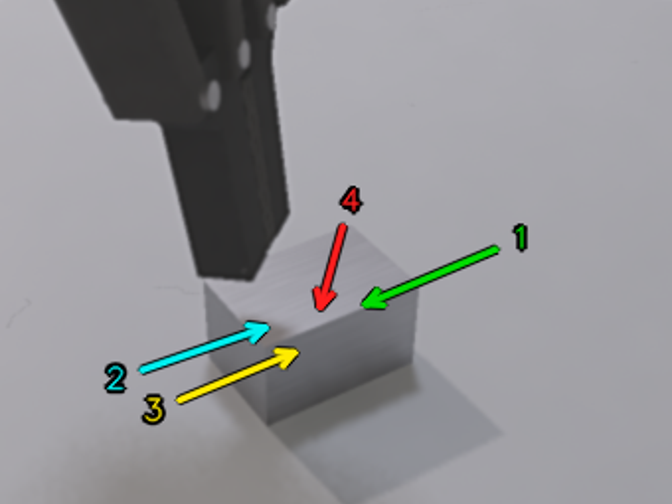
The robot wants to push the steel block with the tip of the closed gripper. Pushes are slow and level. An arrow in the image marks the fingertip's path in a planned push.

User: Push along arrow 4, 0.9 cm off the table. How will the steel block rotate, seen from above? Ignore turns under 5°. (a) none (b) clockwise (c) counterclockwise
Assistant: b
